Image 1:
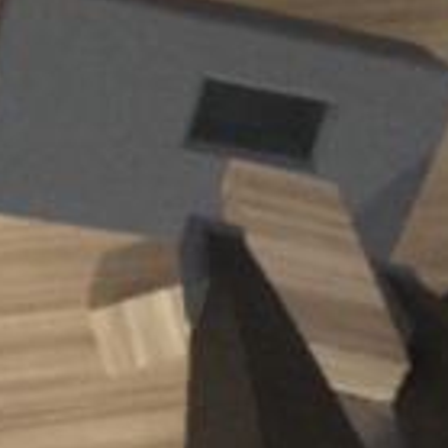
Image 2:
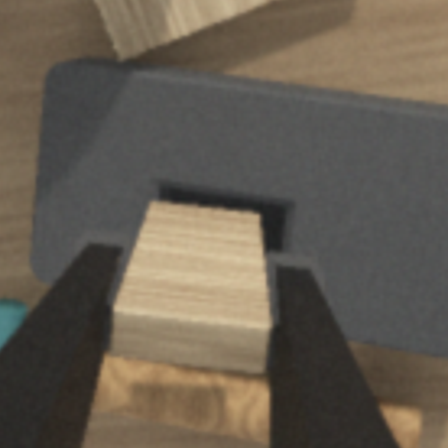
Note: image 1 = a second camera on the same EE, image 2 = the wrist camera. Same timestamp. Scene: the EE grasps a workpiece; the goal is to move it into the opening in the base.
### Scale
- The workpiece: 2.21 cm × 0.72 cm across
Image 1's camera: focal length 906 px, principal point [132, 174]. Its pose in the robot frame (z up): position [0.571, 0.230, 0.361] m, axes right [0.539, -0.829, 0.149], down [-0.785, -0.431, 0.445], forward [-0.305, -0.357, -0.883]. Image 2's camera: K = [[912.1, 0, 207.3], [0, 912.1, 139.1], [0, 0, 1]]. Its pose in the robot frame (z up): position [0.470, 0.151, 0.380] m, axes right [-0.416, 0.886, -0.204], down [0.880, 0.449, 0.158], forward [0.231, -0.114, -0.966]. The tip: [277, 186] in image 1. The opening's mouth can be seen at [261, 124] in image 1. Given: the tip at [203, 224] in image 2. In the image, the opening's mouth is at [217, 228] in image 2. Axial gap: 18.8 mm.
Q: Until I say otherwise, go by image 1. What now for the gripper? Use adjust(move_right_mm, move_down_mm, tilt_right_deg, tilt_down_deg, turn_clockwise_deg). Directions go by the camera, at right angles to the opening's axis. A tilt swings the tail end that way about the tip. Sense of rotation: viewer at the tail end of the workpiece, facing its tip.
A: adjust(1.5, -5.8, 10, 2, 0)

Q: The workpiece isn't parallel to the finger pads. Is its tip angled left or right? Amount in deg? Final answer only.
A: 0°
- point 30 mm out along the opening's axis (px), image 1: [304, 185]
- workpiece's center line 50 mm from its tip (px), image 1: [316, 322]
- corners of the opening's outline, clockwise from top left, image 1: [208, 81], [333, 105], [311, 164], [189, 142]
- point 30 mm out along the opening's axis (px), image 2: [187, 267]
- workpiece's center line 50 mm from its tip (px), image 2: [192, 312]
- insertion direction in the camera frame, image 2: [0.20, -0.16, 0.97]
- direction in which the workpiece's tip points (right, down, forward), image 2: [0.03, -0.18, 0.98]
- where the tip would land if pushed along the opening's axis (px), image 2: [220, 203]
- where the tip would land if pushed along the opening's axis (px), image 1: [253, 148]

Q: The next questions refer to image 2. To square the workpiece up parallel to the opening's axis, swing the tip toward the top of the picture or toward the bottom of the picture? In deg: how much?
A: down, 1°
